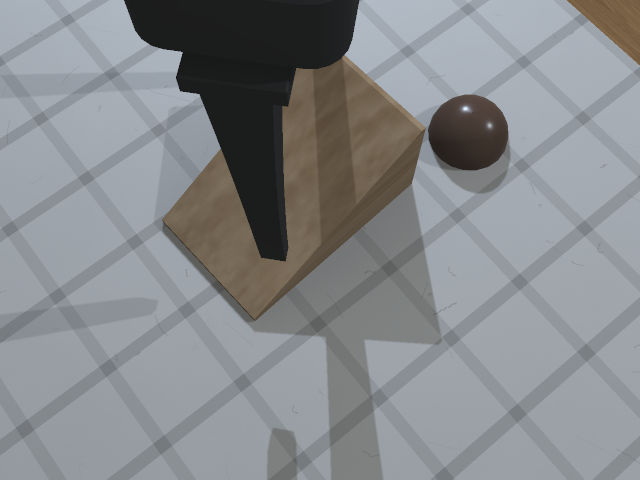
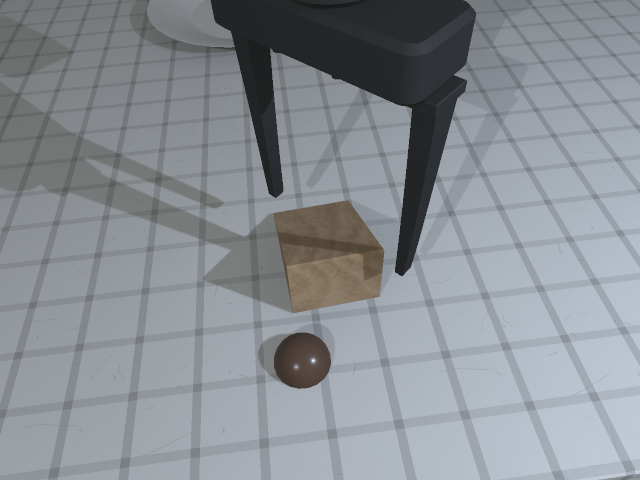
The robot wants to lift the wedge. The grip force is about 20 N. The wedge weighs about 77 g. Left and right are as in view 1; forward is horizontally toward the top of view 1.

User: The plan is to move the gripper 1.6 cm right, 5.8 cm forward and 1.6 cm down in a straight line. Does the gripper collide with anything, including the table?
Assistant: Yes
